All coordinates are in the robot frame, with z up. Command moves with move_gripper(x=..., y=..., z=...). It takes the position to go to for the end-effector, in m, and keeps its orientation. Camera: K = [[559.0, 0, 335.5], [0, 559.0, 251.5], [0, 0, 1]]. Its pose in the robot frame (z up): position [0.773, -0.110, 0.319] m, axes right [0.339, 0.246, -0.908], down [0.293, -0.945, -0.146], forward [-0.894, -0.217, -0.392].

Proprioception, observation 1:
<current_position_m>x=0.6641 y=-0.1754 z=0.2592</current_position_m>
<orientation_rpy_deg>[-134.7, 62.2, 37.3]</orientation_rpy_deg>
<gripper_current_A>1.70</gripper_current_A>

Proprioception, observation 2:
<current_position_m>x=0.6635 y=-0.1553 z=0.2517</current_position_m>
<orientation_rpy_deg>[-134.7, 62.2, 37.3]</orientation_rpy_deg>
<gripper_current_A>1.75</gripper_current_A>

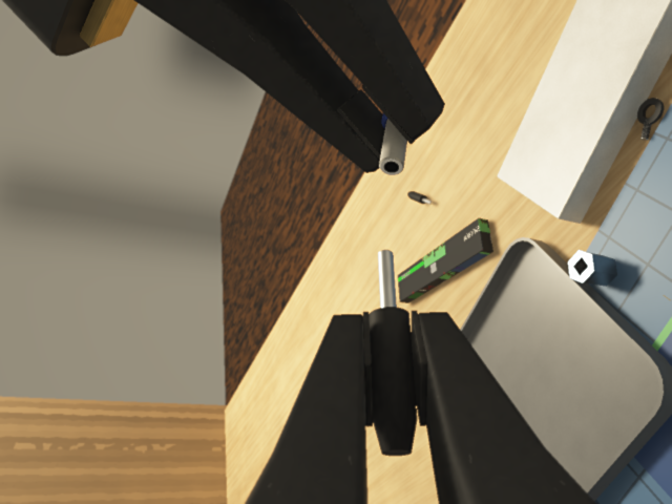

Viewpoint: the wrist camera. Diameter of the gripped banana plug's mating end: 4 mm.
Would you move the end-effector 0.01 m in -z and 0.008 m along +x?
move_gripper(x=0.6715, y=-0.1553, z=0.2417)
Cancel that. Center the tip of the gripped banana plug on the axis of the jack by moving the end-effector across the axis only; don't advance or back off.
move_gripper(x=0.6656, y=-0.1514, z=0.2553)
